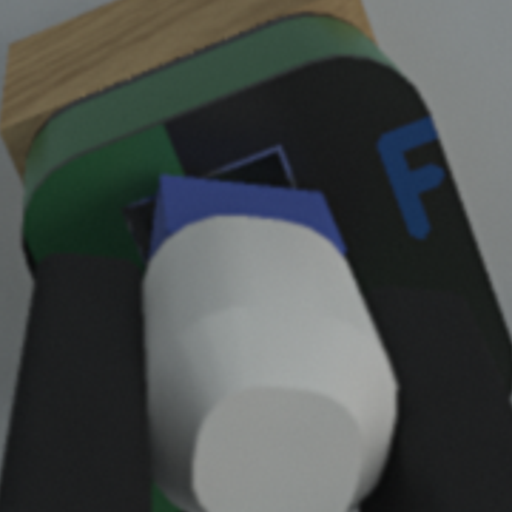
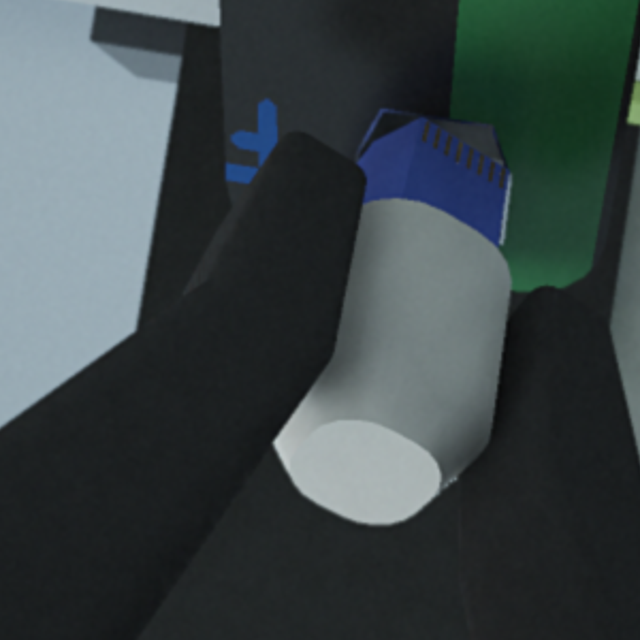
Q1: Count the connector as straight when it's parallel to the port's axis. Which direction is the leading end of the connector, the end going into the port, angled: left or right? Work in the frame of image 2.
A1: left
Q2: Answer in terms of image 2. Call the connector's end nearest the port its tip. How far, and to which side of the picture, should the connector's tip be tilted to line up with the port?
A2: 2° to the right
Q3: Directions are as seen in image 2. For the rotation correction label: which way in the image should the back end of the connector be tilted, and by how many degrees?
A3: Left, 2°
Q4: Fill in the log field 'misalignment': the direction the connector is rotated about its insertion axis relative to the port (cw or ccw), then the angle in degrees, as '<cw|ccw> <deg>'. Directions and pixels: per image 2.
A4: cw 29
